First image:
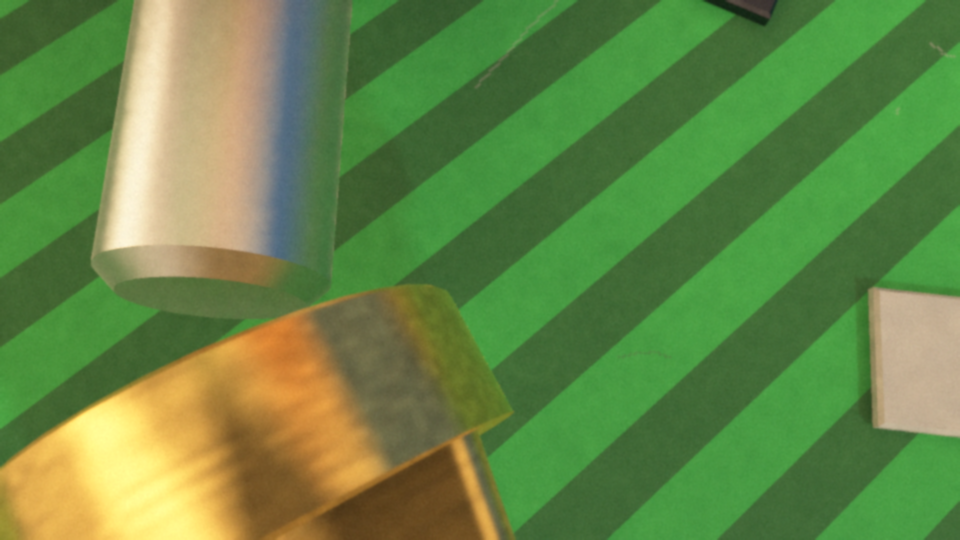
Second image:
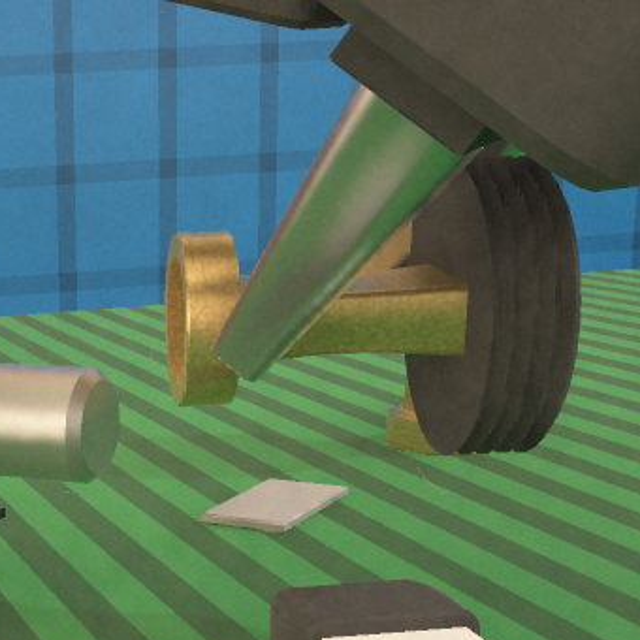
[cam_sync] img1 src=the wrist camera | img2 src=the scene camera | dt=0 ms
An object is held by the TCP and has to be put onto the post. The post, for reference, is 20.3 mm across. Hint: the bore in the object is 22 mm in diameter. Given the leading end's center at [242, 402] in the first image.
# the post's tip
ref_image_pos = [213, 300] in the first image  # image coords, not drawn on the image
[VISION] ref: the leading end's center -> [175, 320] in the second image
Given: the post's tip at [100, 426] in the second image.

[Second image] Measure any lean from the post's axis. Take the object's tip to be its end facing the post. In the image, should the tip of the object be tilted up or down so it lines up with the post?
up
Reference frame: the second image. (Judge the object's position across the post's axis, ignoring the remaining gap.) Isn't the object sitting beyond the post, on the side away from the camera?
Yes
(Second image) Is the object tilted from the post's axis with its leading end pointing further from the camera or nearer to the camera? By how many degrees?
29.0° nearer
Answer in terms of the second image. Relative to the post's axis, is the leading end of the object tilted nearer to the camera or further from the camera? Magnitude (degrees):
29.0° nearer
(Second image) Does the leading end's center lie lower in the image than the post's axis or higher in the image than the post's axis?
higher
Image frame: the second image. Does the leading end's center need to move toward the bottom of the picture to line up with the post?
yes
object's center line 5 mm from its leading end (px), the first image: [275, 474]
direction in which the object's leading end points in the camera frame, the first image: [-0.47, -0.85, 0.22]
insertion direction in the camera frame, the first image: [0.02, -0.96, 0.27]
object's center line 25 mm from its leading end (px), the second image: [322, 314]
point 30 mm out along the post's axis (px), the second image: [268, 437]
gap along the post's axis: 10.5 mm
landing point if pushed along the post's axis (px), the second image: [119, 319]
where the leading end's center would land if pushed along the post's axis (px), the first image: [258, 243]
